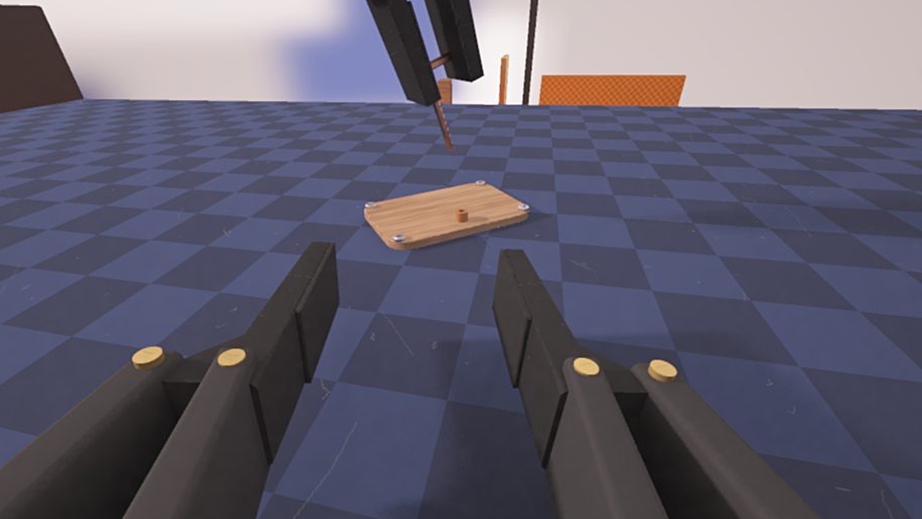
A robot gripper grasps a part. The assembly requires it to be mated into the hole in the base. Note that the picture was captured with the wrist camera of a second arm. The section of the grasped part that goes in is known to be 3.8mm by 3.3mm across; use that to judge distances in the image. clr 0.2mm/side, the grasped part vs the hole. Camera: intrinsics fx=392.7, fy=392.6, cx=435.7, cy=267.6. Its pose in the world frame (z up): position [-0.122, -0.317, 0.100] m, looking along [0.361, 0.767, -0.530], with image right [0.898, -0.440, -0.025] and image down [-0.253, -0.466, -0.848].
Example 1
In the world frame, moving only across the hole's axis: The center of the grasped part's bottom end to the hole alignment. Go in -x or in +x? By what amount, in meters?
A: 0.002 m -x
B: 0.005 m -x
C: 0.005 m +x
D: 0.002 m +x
C
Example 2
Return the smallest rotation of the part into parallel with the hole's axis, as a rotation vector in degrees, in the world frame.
[-1, 19, 0]
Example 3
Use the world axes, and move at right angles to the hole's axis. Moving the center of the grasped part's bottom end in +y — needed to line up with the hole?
no
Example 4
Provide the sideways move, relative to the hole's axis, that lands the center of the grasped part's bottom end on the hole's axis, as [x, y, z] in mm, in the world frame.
[4.6, -4.0, 0.0]
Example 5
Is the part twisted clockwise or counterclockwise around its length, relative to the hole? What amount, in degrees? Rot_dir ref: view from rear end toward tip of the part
Can't tell exactly from this view: somewhere between 48° clockwise and 17° counterclockwise. A closer look or another angle would help.
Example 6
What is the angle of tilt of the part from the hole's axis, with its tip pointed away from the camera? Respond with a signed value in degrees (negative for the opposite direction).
+10
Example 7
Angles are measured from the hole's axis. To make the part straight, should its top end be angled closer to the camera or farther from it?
It should be angled farther from the camera.
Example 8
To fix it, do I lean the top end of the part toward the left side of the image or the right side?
Right side
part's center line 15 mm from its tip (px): (442, 121)
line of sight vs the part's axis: 66°
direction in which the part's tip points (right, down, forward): [0.32, 0.71, 0.63]
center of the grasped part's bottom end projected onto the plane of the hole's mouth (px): (451, 210)
